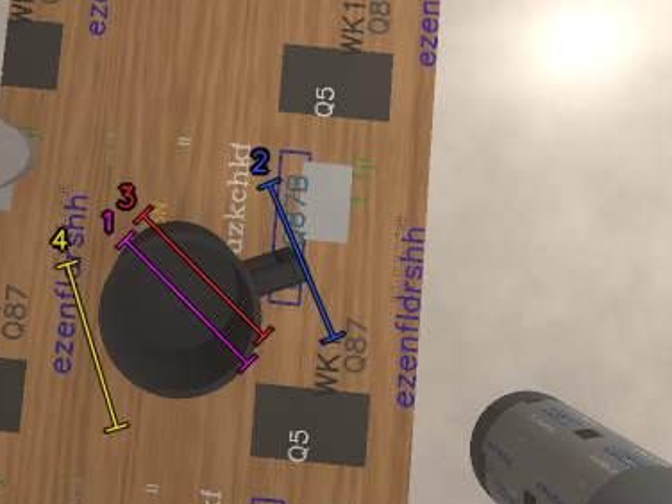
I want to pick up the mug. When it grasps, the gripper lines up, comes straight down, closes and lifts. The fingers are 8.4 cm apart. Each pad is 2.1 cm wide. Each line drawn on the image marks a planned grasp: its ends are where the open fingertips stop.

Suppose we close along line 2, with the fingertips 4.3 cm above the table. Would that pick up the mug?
Yes.
